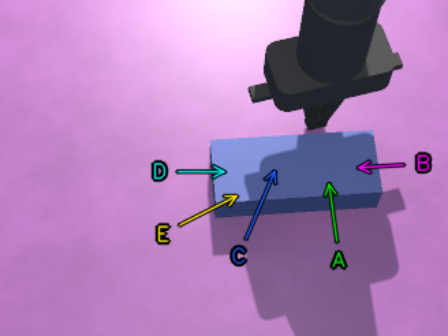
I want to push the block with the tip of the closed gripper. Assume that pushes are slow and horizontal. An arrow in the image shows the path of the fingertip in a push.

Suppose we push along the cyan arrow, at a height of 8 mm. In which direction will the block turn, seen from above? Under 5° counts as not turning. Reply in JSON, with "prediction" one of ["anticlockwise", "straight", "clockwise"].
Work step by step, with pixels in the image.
The push goes from (177, 171) to (224, 171).
In the image, it goes mostly right.
The center of mass is at (293, 173).
The push's line passes through the center of mass.
Pushing right, through the center of mass, slides it with almost no turn.
Answer: {"prediction": "straight"}
